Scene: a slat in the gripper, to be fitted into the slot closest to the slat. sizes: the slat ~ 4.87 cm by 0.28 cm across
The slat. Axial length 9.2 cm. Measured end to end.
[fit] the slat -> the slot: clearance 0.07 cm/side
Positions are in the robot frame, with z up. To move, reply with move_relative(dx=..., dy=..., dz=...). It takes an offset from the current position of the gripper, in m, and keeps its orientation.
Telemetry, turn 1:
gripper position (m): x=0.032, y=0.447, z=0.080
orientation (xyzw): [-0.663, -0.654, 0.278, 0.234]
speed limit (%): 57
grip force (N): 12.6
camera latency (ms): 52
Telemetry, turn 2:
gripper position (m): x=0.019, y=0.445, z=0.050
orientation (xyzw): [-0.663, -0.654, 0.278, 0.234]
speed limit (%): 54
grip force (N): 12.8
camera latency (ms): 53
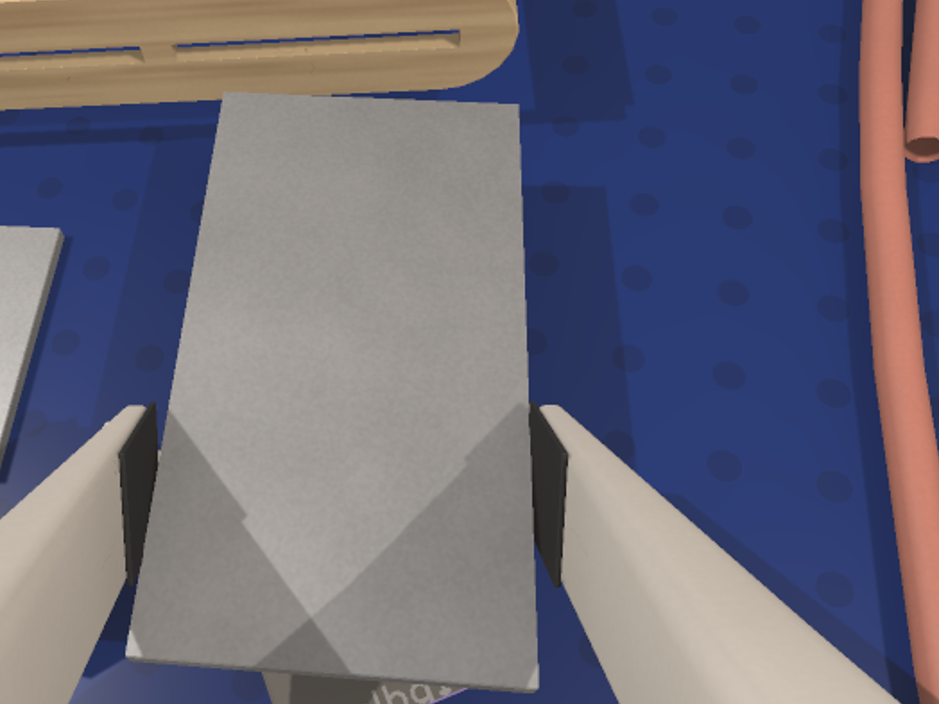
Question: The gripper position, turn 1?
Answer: x=0.032, y=0.447, z=0.080
